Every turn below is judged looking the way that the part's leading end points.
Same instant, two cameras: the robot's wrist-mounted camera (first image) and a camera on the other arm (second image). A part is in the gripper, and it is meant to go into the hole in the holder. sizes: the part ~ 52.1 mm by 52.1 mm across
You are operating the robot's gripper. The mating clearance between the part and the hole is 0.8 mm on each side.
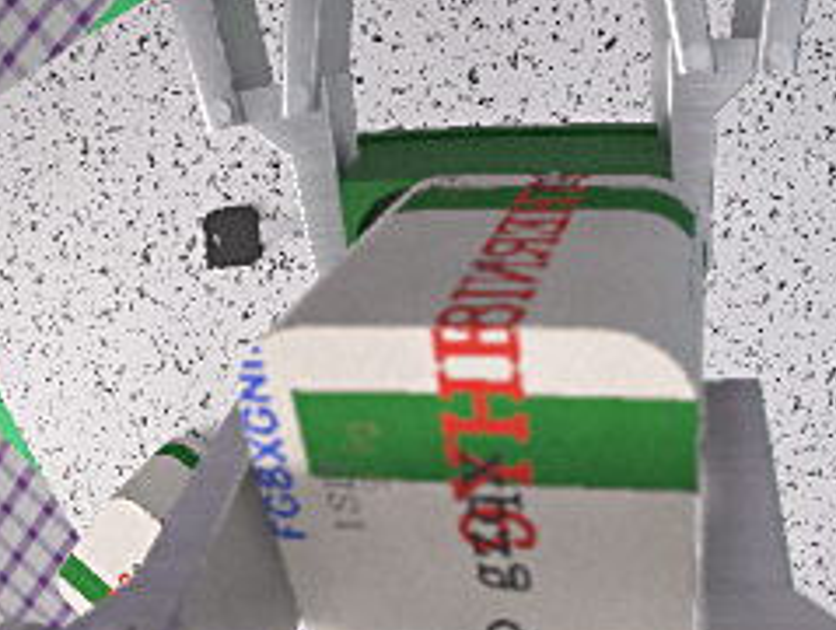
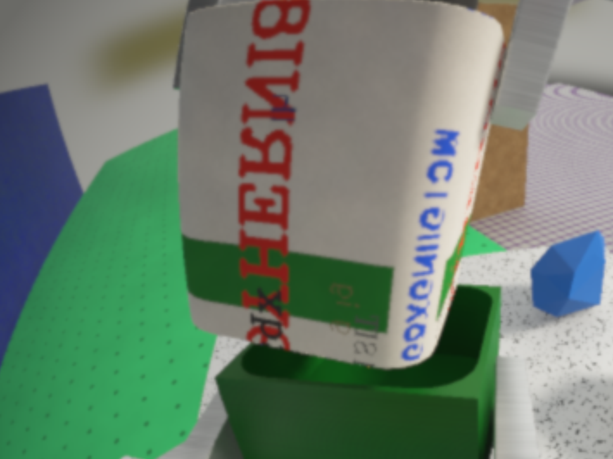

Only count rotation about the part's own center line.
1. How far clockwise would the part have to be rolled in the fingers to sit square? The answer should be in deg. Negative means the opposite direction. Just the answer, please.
-4
